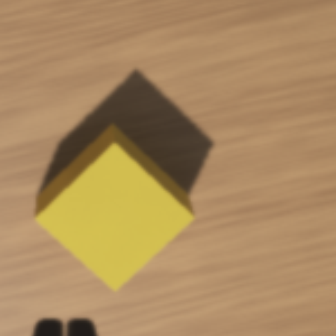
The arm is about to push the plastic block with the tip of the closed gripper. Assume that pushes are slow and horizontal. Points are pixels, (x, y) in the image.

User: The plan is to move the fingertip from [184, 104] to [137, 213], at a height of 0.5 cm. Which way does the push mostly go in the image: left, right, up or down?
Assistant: down

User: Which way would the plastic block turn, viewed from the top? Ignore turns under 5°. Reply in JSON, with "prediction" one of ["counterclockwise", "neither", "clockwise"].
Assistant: {"prediction": "clockwise"}
